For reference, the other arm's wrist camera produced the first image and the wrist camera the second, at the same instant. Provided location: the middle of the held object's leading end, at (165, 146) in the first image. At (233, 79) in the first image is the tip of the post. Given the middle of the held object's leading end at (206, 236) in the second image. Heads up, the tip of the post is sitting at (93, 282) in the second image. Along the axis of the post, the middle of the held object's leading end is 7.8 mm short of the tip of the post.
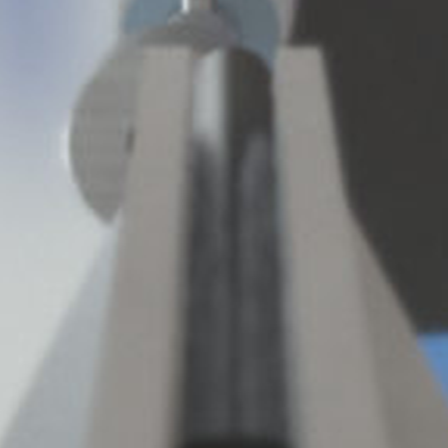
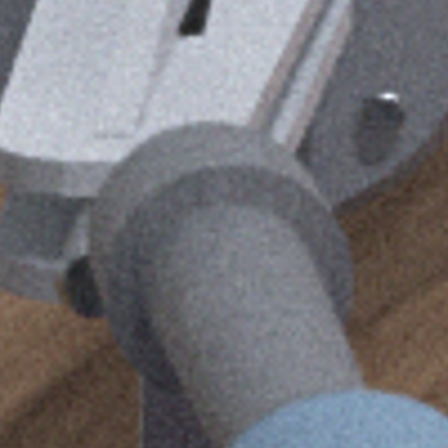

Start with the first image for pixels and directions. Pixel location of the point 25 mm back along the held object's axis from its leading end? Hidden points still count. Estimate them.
(183, 90)
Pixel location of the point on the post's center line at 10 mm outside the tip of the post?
(233, 33)
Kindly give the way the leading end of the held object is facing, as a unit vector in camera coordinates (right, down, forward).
[-0.02, 0.09, -1.00]
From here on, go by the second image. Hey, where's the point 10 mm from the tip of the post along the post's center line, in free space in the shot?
(78, 320)
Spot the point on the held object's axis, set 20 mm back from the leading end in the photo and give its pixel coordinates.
(248, 325)
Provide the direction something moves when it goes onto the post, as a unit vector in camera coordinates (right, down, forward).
[-0.03, -0.23, 0.97]
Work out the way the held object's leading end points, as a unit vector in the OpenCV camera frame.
[-0.21, -0.26, 0.94]
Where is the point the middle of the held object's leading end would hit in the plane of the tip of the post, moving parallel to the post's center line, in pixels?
(214, 209)
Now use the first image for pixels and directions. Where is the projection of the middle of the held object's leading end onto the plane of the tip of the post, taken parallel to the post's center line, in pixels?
(162, 186)
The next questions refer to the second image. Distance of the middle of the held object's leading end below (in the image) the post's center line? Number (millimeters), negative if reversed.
-4.9
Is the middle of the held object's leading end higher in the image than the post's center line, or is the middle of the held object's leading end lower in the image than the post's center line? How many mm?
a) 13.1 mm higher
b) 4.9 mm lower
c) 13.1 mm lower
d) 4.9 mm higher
d
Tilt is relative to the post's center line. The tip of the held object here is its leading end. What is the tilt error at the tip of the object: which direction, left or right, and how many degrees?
Left, 11°
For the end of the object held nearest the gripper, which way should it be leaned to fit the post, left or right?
left
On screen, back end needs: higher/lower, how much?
Higher, 2°
